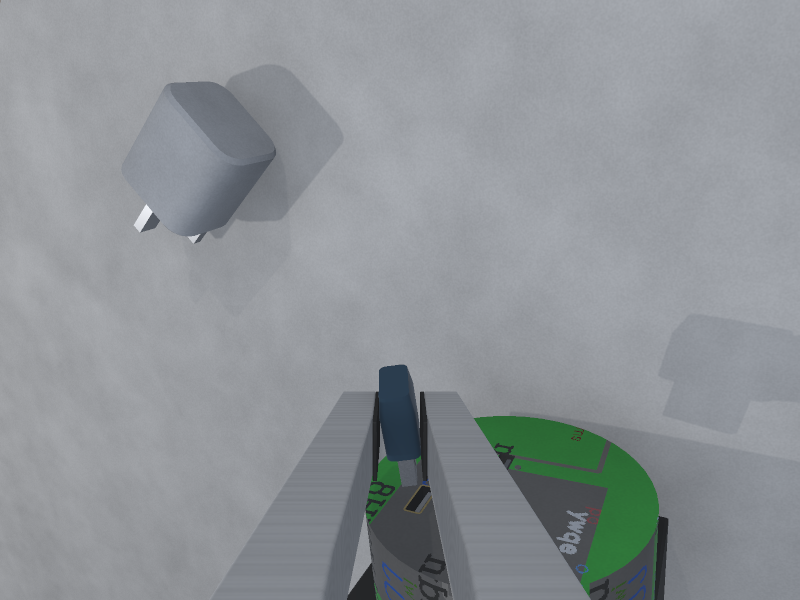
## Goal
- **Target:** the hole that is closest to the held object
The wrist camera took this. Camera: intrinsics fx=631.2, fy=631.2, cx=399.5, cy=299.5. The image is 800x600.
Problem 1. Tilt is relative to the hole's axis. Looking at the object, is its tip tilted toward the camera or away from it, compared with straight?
away
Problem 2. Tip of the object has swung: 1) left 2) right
2
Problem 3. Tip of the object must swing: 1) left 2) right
1
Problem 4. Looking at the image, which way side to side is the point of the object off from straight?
Right
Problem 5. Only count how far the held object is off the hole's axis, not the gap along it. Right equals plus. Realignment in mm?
3 mm
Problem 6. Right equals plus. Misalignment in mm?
-3 mm
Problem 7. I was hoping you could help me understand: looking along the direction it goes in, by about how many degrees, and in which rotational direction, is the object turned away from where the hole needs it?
27° counterclockwise
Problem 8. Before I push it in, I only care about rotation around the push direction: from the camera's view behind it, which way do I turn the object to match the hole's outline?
Clockwise
